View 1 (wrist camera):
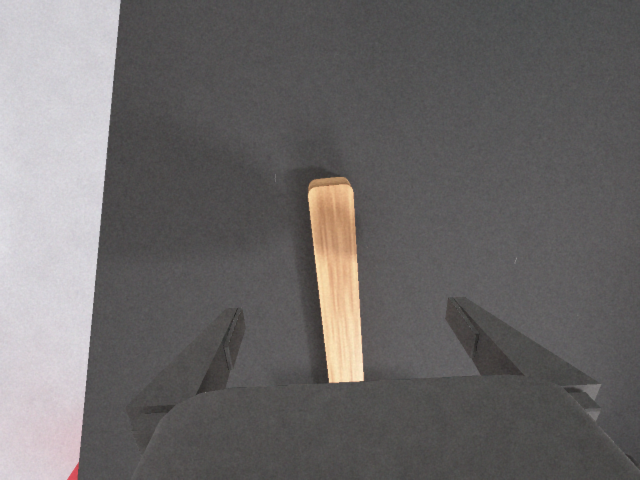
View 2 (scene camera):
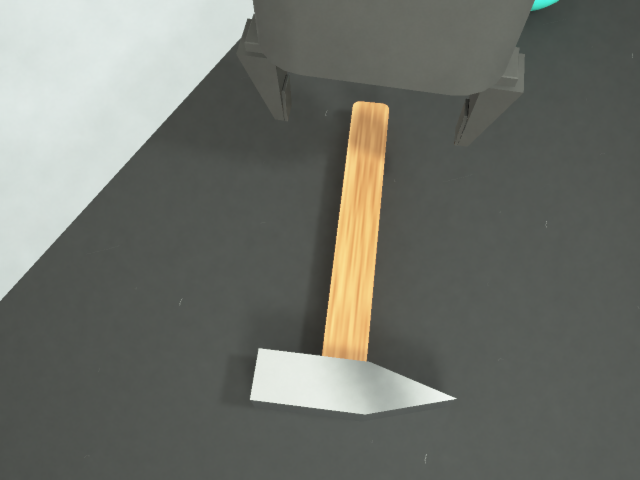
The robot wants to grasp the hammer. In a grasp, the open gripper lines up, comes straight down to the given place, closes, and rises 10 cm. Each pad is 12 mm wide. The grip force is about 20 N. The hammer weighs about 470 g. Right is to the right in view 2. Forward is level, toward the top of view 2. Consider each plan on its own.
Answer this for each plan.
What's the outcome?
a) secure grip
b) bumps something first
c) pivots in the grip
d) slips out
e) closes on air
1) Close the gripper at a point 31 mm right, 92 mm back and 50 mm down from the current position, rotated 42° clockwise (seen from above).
b
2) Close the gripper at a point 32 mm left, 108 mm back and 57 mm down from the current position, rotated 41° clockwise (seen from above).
b
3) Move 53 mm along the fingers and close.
c
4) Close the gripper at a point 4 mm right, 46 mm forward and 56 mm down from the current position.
c
